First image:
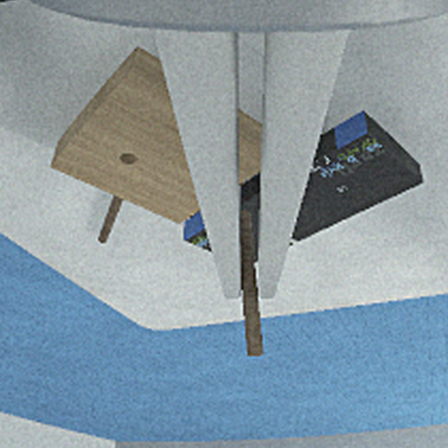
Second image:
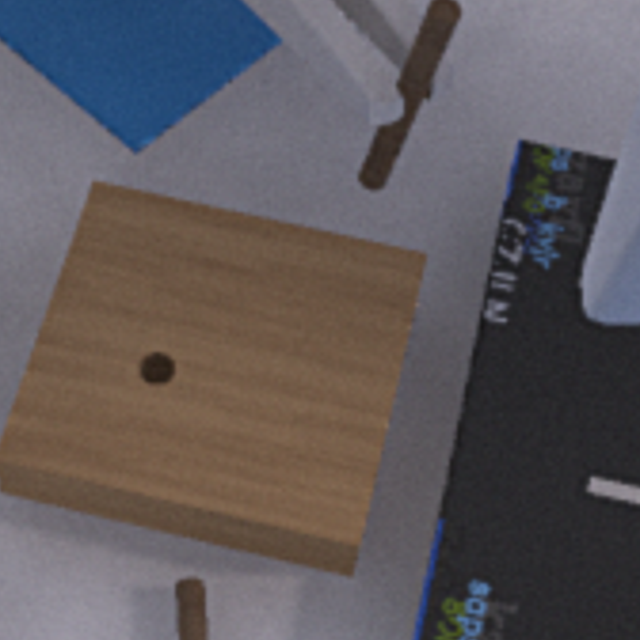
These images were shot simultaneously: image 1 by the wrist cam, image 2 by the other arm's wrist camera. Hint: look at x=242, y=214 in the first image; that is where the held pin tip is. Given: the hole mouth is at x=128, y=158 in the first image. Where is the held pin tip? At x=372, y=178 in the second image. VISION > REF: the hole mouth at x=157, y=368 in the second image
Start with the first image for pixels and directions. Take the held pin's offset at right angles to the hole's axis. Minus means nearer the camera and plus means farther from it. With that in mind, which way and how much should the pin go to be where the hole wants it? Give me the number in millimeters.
+9.6 mm
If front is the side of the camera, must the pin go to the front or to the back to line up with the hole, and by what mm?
To the back, 9.6 mm.
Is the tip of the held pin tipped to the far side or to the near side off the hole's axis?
Near side
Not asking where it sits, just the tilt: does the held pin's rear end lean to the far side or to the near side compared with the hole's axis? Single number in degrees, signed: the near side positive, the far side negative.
-5
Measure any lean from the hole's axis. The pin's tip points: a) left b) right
a
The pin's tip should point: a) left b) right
b
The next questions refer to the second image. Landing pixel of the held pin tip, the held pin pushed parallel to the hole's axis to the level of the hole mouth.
x=358, y=263
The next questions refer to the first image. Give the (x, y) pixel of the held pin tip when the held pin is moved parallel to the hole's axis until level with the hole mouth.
x=243, y=152
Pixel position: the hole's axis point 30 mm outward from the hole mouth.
x=116, y=225
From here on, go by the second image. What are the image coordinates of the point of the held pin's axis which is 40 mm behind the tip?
x=432, y=39
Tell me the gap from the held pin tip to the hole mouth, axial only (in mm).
27.2 mm
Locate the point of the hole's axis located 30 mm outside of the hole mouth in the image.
x=155, y=279
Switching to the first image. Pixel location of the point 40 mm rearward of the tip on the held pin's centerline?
x=253, y=330
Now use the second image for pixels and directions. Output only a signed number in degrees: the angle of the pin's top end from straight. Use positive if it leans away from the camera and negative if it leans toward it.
-2
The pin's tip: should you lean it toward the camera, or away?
toward
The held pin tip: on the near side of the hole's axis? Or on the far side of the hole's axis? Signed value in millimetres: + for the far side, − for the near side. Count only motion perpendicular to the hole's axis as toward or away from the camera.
25.8
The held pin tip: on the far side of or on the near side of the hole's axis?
Far side
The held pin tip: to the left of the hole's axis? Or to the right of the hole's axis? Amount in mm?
Right, 34.9 mm
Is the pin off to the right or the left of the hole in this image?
The right
